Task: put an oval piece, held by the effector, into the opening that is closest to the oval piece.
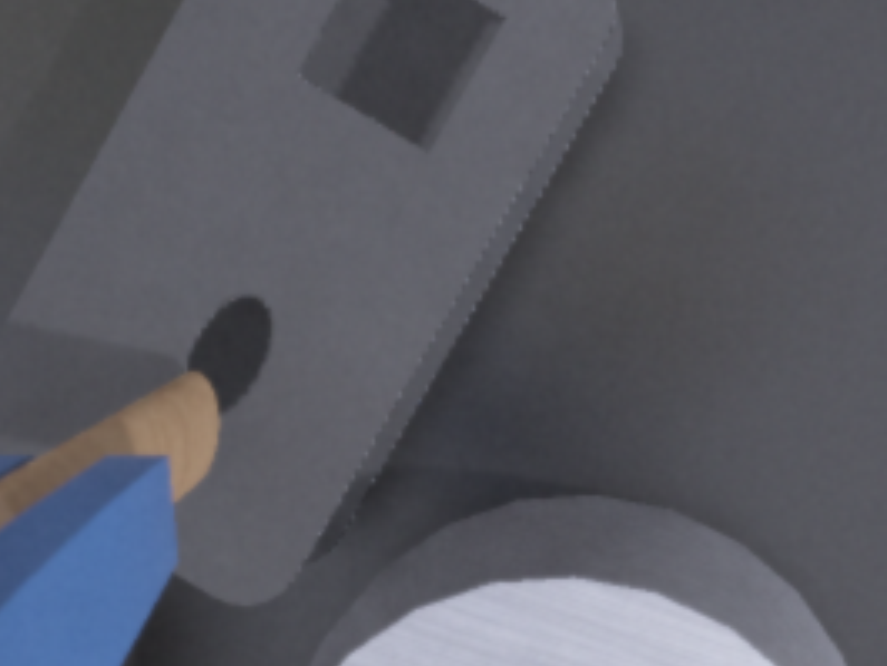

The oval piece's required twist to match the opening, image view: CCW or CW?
CW

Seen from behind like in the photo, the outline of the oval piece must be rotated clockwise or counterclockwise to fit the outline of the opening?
clockwise

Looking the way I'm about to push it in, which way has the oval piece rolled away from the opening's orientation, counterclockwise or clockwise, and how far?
Counterclockwise, 23.0°.

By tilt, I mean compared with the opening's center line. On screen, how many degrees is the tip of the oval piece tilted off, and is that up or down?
6.1°, up

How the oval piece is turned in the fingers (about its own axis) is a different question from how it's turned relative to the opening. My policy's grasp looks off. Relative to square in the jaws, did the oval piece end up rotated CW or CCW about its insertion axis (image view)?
CW

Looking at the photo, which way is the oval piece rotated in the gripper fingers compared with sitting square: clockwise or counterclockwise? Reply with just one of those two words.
clockwise

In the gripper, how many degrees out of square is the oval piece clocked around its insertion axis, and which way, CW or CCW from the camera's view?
7.3° CW

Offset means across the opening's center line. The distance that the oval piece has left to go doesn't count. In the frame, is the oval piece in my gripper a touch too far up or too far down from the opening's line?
down

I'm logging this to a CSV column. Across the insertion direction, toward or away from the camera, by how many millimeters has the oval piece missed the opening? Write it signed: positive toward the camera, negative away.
-4.7

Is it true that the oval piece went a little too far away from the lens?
Yes

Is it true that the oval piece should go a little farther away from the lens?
No
